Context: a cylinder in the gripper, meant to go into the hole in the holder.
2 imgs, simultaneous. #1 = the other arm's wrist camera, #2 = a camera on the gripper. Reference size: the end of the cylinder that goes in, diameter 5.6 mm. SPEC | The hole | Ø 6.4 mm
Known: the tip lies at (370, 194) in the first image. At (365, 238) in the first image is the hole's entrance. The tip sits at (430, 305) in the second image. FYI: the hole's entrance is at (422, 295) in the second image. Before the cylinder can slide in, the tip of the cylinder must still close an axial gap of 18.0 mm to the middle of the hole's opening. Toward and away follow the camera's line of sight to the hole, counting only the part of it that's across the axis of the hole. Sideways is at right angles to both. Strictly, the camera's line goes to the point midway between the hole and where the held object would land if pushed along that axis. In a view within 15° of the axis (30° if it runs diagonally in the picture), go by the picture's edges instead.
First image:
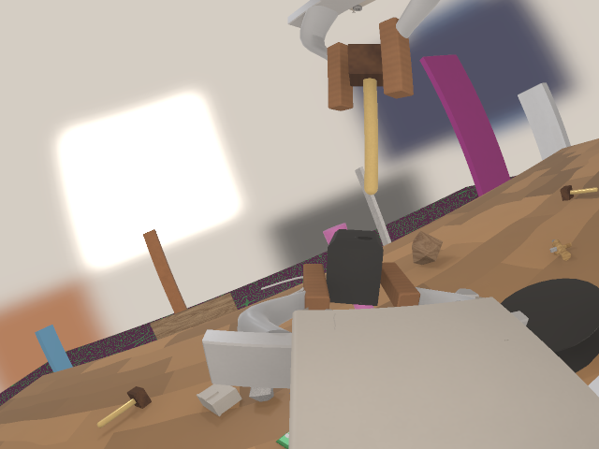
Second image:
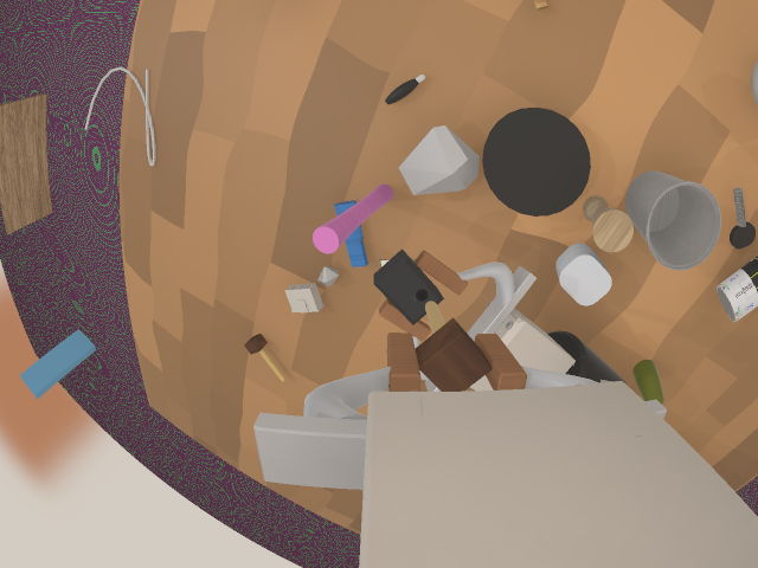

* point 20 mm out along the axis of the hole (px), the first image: (367, 189)
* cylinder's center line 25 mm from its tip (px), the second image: (438, 325)
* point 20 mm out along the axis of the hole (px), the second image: (427, 307)
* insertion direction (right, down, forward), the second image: [-0.01, -0.24, 0.97]
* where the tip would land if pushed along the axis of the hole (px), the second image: (425, 294)
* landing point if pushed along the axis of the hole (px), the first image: (368, 238)
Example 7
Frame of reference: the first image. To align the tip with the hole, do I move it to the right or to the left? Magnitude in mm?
1.3 mm left
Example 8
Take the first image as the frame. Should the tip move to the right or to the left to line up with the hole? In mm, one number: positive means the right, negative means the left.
-1.3
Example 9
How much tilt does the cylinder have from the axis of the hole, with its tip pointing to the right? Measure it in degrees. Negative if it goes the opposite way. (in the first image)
1
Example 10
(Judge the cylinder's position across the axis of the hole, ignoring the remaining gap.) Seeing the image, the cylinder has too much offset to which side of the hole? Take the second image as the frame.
The right
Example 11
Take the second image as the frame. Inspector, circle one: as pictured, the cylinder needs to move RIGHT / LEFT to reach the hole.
Left
